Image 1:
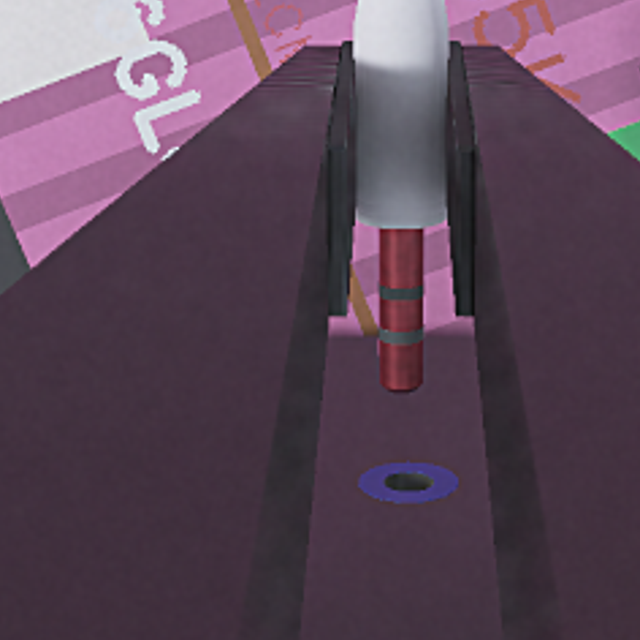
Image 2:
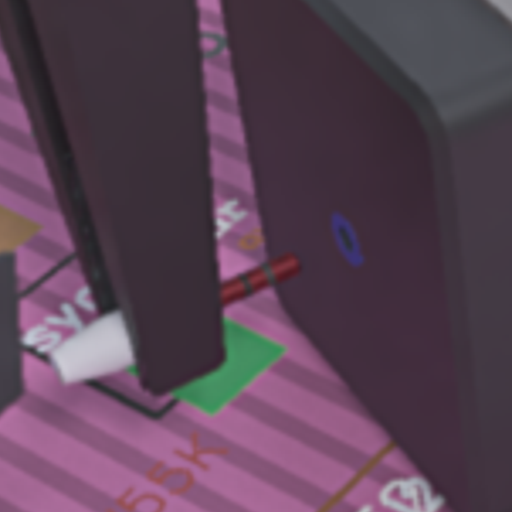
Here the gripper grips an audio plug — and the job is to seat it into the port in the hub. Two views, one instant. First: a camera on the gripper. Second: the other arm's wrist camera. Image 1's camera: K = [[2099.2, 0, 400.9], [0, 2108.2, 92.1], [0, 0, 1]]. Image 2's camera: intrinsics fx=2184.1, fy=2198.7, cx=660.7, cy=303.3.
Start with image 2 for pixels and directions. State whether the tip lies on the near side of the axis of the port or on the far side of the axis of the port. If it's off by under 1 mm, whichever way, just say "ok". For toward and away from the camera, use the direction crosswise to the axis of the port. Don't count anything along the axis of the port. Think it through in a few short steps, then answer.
Image 2: tip at [296, 261], port at [346, 239]
Image 1: tip at [401, 388], port at [408, 482]
Let g be the gap along the axis, d the offset away from image 2's camera, and s the offset downward in image 2
s ≈ 0.1 mm
In image 2 it looks 7.5 mm out along the axis: 0.95 g + 0.3 d = 7.5
In image 1 it looks -0.6 mm across the axis (right is positive): 0.73 d - 0.68 s = -0.6
Solving: g = 8.1 mm, d = -0.7 mm
Answer: ok

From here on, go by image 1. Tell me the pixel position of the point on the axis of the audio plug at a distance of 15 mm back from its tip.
[401, 203]

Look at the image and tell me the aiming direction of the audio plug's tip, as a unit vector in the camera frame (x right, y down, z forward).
[0.00, 0.98, 0.22]

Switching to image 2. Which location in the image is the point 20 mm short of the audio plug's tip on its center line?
[165, 320]

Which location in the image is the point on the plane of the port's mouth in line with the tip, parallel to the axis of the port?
[347, 239]

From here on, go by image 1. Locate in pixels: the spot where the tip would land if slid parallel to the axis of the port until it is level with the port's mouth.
[401, 484]

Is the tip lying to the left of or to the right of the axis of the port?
left

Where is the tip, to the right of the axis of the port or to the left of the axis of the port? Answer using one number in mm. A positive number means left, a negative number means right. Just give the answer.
0.6
